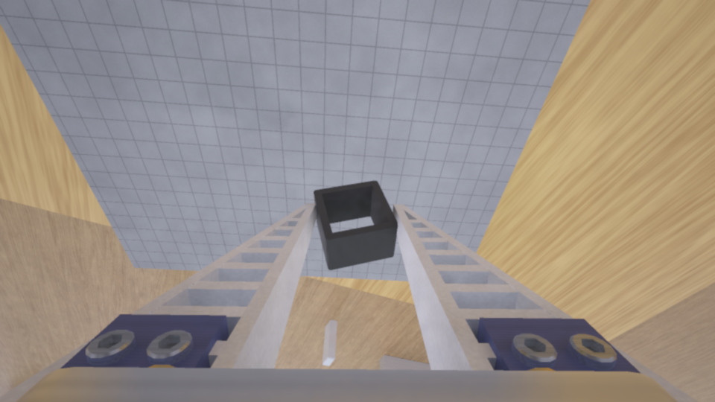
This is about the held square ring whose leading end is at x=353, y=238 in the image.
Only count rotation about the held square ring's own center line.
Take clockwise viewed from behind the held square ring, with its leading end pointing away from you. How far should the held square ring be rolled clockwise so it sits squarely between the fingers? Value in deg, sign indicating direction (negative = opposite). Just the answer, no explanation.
15
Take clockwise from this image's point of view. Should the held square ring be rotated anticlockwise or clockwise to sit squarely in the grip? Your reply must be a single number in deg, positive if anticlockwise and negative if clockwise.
-15
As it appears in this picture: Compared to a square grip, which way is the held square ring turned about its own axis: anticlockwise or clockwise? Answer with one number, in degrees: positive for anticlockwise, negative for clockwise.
15
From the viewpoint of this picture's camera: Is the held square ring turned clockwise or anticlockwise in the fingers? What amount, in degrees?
15 degrees anticlockwise
